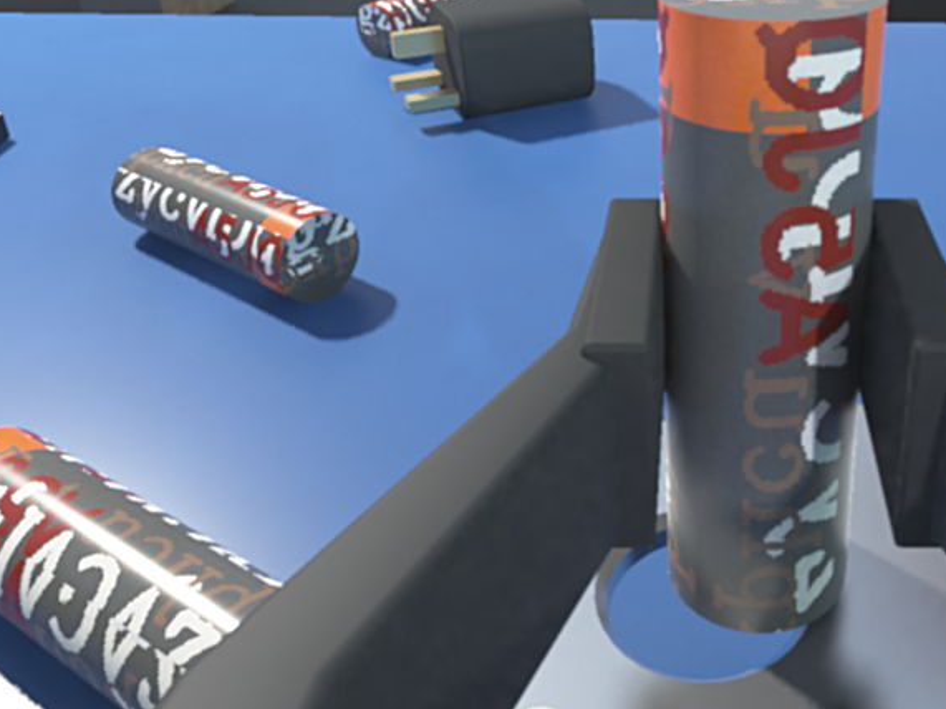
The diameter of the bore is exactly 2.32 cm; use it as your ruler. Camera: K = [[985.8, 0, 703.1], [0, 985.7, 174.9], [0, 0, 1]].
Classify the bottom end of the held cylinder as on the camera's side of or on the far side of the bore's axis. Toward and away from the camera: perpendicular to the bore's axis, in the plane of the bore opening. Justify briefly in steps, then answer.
Lower end at x=756, y=561, bore at x=704, y=585
Gap along the axis ≈ 0.6 mm
Pushed straight in, it lands at x=756, y=565
Its miss has a component of 21.3 px away from the camera
Scale that way ≈ 6.55 px/mm
Offset = 21.3 / 6.55 = 3.3 mm
=> far side
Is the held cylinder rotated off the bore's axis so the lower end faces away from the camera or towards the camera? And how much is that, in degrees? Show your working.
Lower end at x=756, y=561
50 mm back along its center line: x=766, y=183
If it were straight, that would be at x=768, y=192
The difference has a component of 9.5 px away from the camera
At about 4.27 px/mm, that's 9.5 / 4.27 = 2.2 mm
Its upper end leans asin(2.2 / 50) = 3° that way, so its lower end points towards the camera
=> towards, 3°
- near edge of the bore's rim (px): x=700, y=670
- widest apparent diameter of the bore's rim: 194 px
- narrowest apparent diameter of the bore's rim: 156 px
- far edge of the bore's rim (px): x=707, y=514
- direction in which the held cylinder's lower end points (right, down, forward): [0.00, 0.92, 0.38]
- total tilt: 3°
